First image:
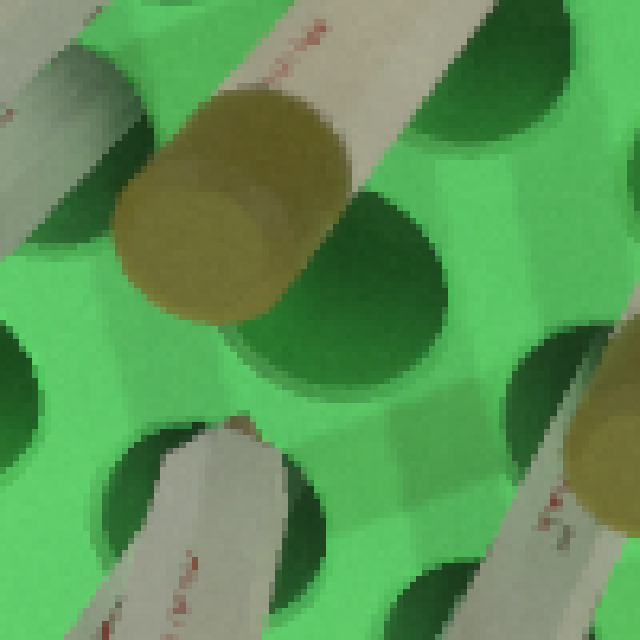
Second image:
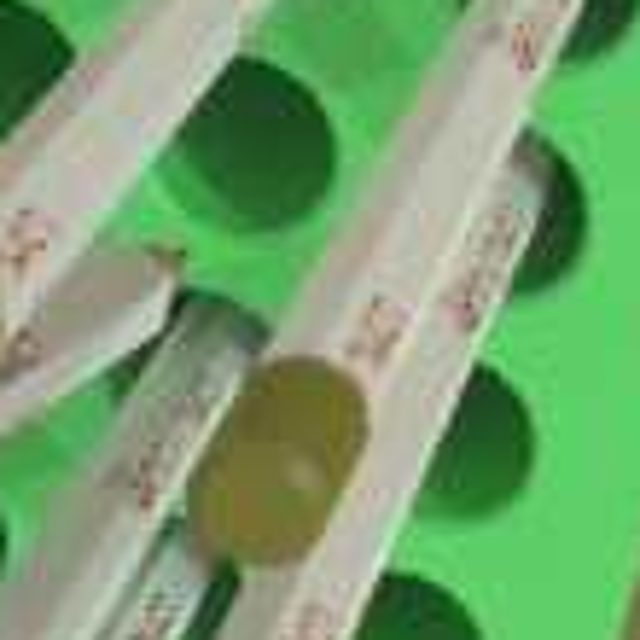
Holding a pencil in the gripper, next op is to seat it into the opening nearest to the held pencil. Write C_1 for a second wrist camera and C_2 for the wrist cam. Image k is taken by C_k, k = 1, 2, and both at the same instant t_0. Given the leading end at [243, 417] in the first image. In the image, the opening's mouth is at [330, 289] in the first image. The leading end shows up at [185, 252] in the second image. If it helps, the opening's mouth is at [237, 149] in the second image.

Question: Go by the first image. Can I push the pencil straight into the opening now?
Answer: Not yet. Tilt the pencil's back end 9.7° left, pivoting on its leading end. Then guide it straight in.
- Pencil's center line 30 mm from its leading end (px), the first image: [202, 582]
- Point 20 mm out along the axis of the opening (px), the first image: [259, 391]
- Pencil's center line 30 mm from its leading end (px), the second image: [30, 348]
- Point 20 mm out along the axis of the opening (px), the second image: [174, 238]
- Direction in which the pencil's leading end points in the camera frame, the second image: [0.14, -0.24, 0.96]
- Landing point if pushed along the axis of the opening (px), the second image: [253, 153]
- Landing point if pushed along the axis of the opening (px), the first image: [322, 304]
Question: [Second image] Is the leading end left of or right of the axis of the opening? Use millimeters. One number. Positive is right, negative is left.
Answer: 1
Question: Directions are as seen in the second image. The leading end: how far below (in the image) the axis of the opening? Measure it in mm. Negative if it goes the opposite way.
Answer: 0
